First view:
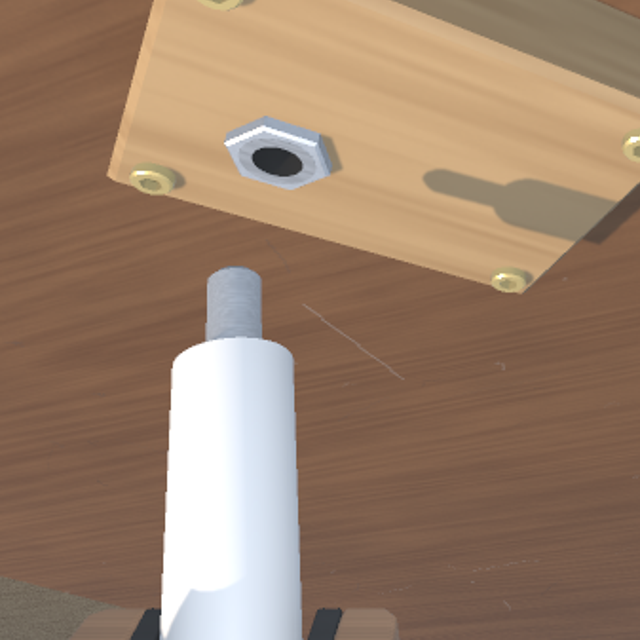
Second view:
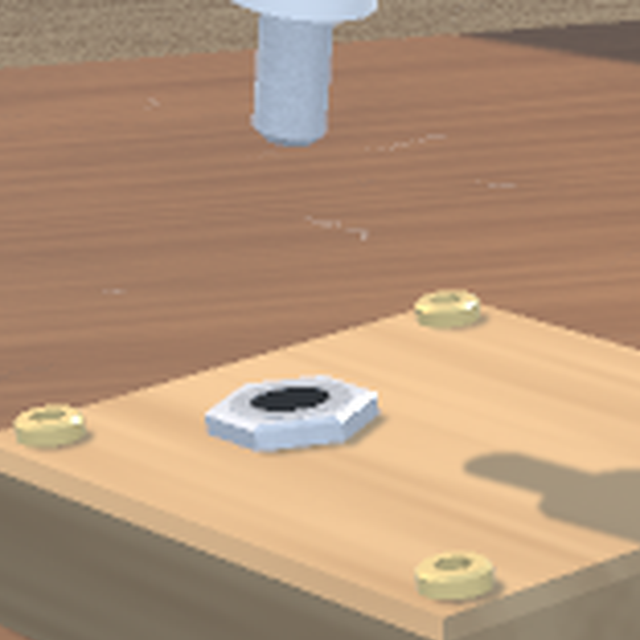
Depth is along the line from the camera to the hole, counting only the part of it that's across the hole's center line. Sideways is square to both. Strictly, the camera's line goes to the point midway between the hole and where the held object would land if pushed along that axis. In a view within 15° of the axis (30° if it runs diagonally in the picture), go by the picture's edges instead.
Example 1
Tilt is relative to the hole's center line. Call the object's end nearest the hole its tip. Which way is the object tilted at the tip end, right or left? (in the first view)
Left
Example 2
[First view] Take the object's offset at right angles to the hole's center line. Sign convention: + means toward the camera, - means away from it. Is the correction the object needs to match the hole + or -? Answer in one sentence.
The correction is -.
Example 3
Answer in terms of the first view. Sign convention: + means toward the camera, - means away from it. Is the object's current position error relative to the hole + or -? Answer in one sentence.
The error is +.
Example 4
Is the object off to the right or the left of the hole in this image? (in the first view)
The left
